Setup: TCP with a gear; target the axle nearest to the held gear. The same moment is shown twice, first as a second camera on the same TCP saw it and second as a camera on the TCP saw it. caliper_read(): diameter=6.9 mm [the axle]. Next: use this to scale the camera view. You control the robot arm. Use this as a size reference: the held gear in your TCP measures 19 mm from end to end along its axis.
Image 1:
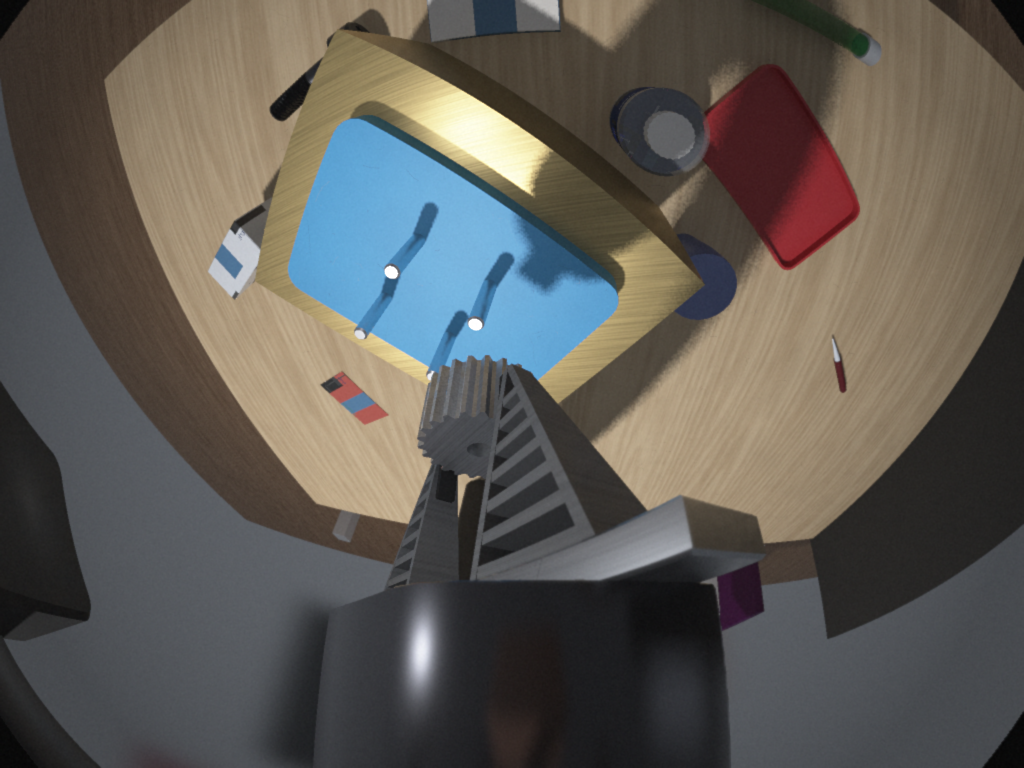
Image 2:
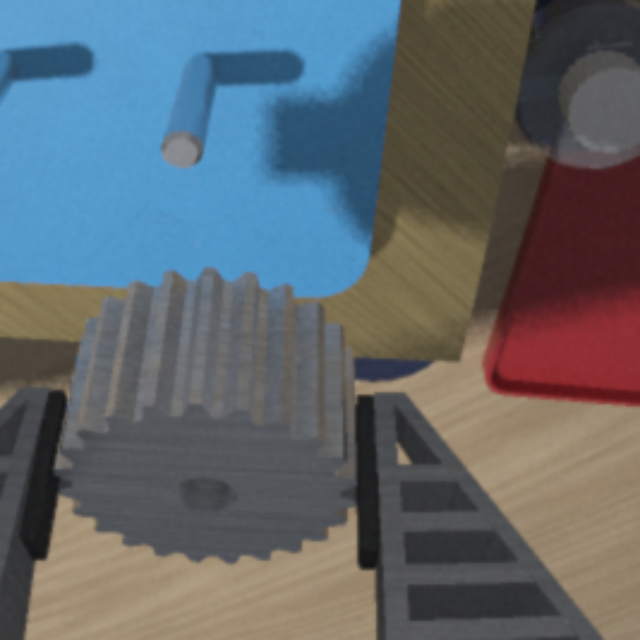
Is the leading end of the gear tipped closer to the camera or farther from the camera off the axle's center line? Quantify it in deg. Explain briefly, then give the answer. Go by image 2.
Leading end at (216, 365)
10 mm back along its center line: (210, 428)
If it were straight, that would be at (209, 421)
The difference has a component of 7.7 px farther from the camera
At about 5.61 px/mm, that's 7.7 / 5.61 = 1.4 mm
Its tail end leans asin(1.4 / 10) = 8° that way, so its leading end points closer to the camera
Answer: 8 deg closer
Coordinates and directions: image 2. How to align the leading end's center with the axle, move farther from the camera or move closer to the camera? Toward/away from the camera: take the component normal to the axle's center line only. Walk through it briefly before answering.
Image 2: leading end at (216, 365), axle at (181, 152)
Image 1: leading end at (484, 396), axle at (475, 324)
Let g be the gap along the axis, d the offset away from image 2's camera, and s the offset to the right in image 2
s ≈ 10.2 mm
In image 2 it looks 25.4 mm out along the axis: 0.51 g + 0.86 d - 0.06 s = 25.4
In image 1 it looks 10.1 mm across the axis (right is positive): 0.91 d + 0.41 s = 10.1
Solving: g = 40.0 mm, d = 6.5 mm
Answer: Closer
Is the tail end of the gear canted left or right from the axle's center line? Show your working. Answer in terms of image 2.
Leading end at (216, 365)
10 mm back along its center line: (210, 428)
If it were straight, that would be at (209, 421)
The difference has a component of 2.5 px right
At about 8.19 px/mm, that's 2.5 / 8.19 = 0.3 mm
Its tail end leans asin(0.3 / 10) = 2° that way, so its leading end points left
Answer: Right
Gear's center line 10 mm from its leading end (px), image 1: (482, 422)
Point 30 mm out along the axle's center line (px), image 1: (456, 376)
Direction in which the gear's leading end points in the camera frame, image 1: [0.02, -0.74, 0.67]
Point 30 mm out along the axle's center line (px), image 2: (155, 264)
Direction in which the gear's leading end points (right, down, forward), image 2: [0.02, -0.74, 0.67]
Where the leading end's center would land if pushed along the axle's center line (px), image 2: (237, 197)
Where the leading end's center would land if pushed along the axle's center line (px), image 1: (504, 320)
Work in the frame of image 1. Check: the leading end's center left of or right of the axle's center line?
Right
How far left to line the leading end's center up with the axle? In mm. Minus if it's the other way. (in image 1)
10.5
